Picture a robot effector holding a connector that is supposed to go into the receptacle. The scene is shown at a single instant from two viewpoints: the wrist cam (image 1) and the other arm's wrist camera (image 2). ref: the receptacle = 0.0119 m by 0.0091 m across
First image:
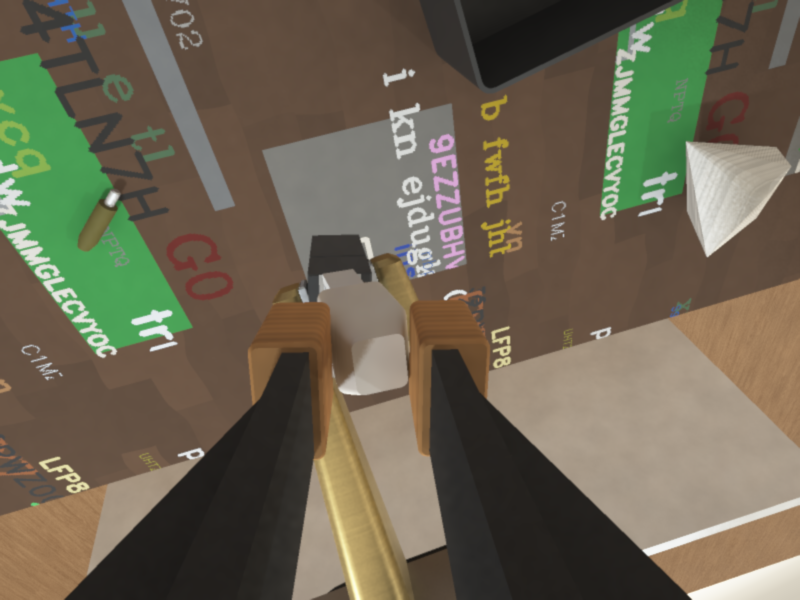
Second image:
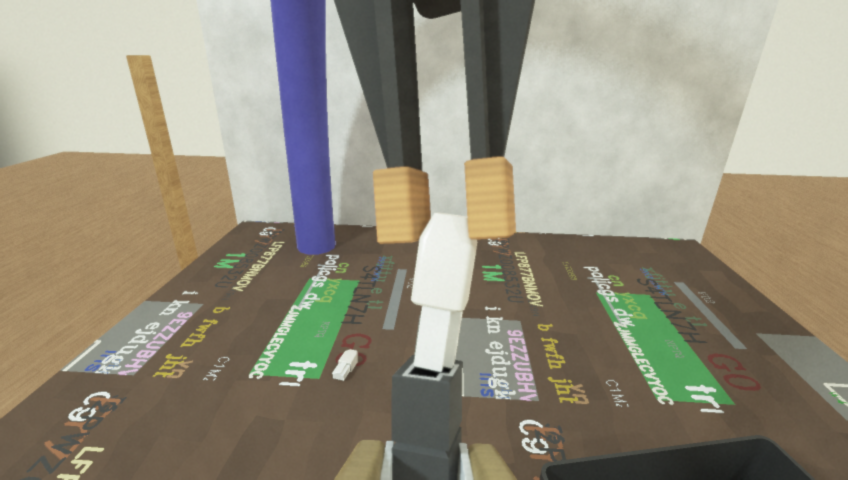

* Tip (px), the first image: [340, 297]
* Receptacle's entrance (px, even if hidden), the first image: [340, 305]
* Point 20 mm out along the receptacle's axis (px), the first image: [344, 339]
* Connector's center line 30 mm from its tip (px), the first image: [371, 349]
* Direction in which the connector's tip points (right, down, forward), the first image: [-0.27, -0.29, 0.92]
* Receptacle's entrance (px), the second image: [429, 367]
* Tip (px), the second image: [431, 360]
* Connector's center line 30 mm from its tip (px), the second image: [449, 241]
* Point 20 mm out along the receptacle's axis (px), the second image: [430, 285]
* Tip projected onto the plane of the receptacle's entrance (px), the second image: [431, 363]
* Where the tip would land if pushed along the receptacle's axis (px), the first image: [340, 295]
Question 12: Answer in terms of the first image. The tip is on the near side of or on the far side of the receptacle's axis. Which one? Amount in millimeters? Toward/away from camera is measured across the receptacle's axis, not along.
Near side, 2.2 mm
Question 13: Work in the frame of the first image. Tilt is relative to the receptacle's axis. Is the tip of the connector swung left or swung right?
It's swung left.
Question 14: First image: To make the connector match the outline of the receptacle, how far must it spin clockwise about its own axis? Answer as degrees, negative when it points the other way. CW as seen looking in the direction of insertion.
6
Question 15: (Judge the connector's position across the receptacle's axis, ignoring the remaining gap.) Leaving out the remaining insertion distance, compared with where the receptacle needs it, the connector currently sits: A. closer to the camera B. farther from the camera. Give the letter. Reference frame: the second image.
B
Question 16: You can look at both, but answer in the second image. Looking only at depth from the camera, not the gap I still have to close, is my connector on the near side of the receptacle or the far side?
It's on the far side.
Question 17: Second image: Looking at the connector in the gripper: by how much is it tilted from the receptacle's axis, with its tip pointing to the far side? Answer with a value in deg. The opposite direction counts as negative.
2
